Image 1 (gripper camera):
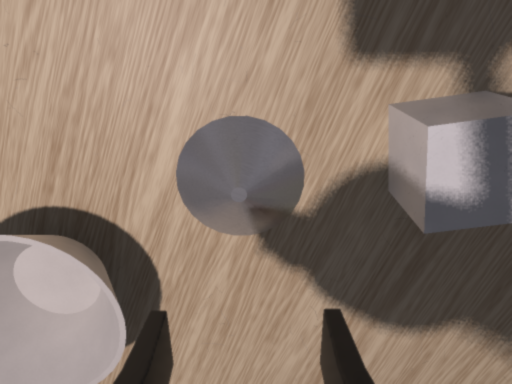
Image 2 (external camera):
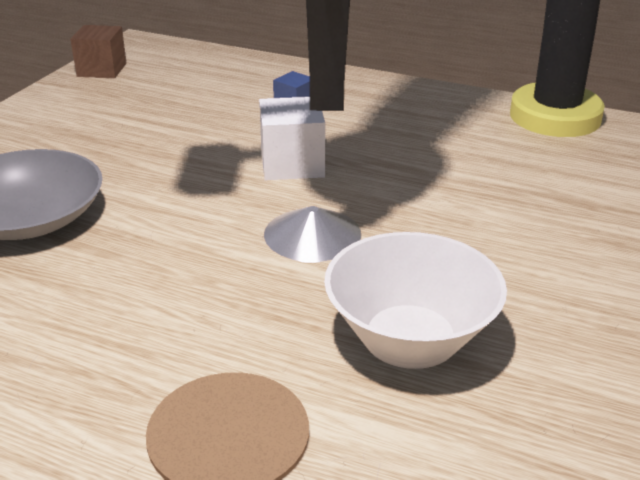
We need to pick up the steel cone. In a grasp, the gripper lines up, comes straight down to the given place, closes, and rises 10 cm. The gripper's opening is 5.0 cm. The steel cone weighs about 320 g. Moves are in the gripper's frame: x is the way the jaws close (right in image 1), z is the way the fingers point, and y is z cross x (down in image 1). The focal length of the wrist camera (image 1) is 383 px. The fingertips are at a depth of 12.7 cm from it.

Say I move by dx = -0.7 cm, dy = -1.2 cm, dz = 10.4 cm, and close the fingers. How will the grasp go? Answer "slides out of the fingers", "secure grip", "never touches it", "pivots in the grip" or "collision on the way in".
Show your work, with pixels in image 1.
Open fingertips: (193, 187) and (280, 186)
Their height above the table: 1.5 cm
Way in: clear.
The fingers overlap it by 0.8 cm from their tips.
They meet a corner or a slope.
That's too steep for friction to hold.
Answer: slides out of the fingers

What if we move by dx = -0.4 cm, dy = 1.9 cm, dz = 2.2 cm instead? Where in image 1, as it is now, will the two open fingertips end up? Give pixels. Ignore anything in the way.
(176, 334) and (299, 332)

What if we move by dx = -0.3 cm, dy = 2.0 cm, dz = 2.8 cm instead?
(182, 326) and (301, 325)

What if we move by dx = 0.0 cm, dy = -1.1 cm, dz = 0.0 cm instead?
(168, 312) and (324, 310)

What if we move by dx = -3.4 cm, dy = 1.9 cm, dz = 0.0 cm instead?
(79, 381) and (222, 380)

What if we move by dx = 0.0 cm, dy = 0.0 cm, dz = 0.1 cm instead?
(171, 337) and (321, 335)

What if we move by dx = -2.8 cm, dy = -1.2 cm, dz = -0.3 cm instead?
(74, 317) and (235, 315)
